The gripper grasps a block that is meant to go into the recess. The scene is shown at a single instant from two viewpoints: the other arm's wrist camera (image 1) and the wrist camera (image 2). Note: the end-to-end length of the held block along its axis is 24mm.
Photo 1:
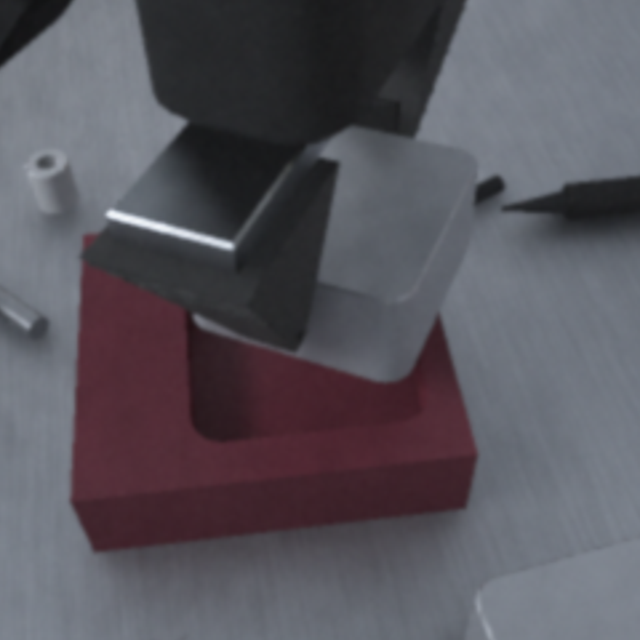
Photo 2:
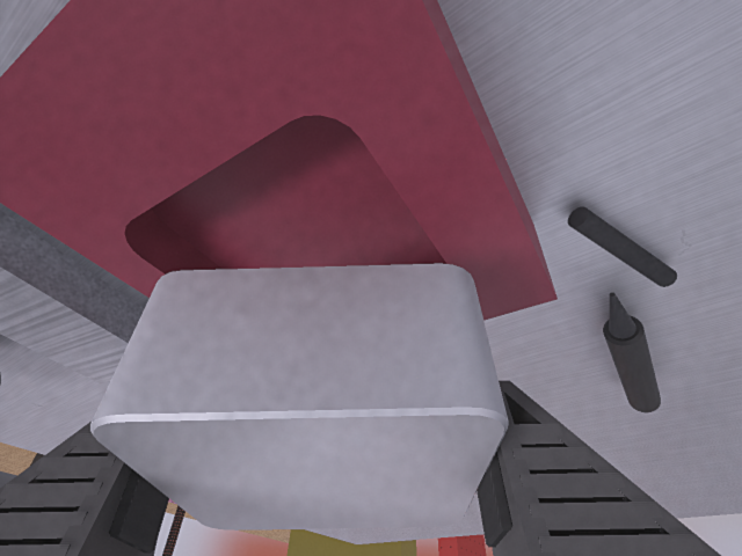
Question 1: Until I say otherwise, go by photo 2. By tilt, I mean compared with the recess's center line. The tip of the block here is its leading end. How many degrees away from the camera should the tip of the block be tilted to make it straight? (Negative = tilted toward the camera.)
-3°

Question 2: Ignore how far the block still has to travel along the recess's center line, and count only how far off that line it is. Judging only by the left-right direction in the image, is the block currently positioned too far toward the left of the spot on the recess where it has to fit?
No

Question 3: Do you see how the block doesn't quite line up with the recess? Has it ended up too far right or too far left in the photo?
It's ended up too far right.

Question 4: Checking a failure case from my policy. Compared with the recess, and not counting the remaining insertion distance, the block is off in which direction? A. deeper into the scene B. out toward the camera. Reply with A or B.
A

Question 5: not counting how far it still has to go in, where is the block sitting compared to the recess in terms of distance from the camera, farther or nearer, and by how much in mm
farther, 4.8 mm

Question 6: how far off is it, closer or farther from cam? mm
farther, 4.8 mm

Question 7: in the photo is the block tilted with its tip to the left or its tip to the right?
left

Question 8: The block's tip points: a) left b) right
a

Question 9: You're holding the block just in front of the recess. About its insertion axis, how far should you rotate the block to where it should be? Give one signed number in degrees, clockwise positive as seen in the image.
-30°

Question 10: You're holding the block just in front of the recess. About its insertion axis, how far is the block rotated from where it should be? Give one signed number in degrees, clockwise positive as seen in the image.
+30°

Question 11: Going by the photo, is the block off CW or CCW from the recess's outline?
It's off 30° CW.
